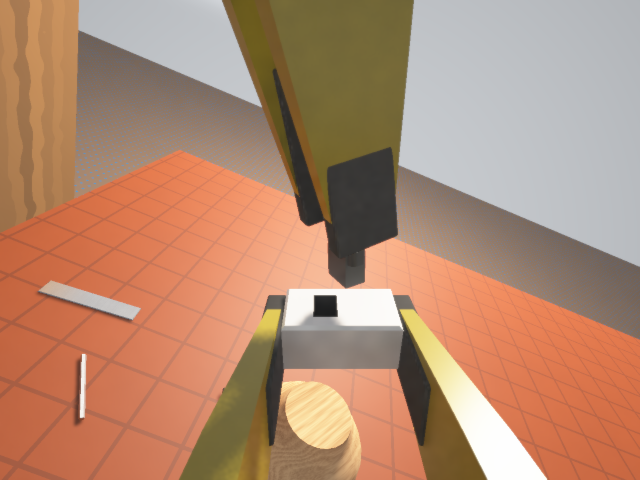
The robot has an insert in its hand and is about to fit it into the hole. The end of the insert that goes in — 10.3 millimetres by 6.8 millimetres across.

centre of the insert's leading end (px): (346, 278)
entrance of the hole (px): (325, 305)
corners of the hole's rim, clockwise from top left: (314, 295), (336, 295), (337, 316), (313, 316)
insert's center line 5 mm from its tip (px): (346, 264)
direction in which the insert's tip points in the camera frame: [0.04, 0.90, 0.44]
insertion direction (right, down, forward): [0.00, 0.89, 0.45]
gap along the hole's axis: 7 mm
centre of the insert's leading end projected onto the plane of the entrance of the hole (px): (345, 297)
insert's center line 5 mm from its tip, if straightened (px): (346, 264)
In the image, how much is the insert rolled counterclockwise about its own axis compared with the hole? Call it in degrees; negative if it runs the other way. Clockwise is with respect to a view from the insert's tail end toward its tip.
+28
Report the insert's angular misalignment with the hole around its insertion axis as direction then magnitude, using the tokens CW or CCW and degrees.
CCW 28
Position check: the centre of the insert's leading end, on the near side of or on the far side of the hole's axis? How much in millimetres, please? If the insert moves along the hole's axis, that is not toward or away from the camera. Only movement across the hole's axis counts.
far side, 4 mm
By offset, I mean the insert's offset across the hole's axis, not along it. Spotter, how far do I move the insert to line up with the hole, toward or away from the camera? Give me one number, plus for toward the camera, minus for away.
+4 mm
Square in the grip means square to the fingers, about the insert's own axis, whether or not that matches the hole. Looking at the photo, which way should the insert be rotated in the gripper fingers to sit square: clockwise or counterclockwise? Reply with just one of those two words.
clockwise
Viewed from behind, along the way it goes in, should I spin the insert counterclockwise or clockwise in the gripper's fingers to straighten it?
clockwise
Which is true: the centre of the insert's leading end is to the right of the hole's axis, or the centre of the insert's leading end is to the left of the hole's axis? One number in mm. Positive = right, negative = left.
+6
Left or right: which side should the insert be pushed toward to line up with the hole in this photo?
left
